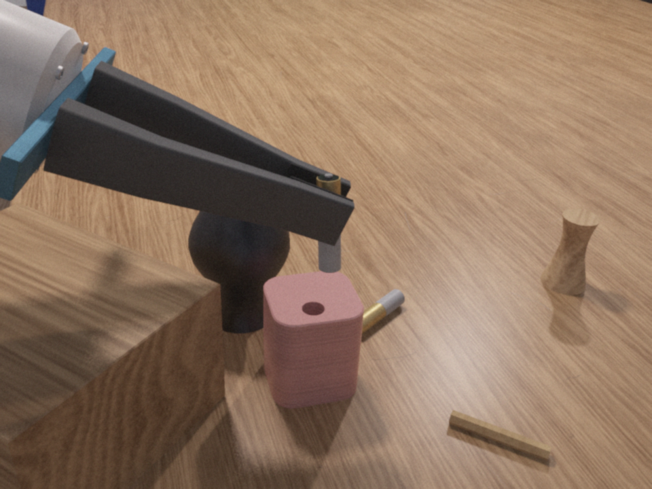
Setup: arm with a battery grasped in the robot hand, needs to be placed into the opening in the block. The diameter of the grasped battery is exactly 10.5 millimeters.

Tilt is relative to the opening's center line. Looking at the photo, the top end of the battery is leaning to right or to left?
left
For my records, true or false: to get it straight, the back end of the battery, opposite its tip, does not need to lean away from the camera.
True
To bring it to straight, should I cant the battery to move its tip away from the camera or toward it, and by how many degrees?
Tip away from the camera, 7°
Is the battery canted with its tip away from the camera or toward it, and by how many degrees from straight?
Tip toward the camera, 7°
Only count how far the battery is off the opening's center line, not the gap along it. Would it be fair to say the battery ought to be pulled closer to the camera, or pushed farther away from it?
pushed
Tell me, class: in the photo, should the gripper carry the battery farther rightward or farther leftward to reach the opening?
It should carry it farther leftward.
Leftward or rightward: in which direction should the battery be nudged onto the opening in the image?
Leftward
